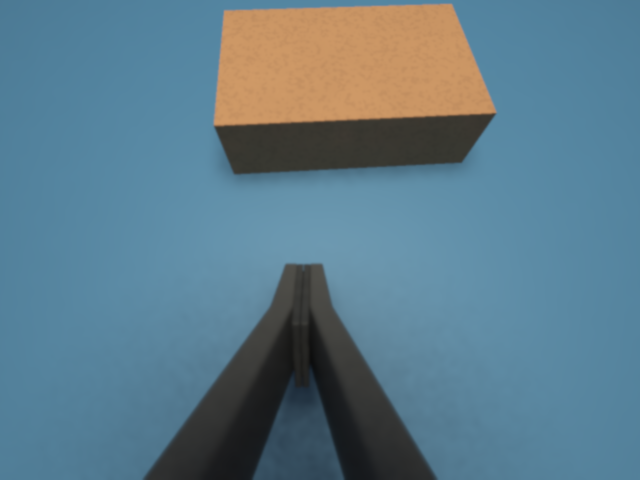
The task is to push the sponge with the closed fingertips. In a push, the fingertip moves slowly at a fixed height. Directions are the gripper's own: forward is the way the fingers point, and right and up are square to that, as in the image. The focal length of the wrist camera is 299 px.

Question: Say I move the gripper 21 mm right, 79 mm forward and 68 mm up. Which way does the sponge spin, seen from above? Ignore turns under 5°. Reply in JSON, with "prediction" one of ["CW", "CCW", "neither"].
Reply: {"prediction": "neither"}
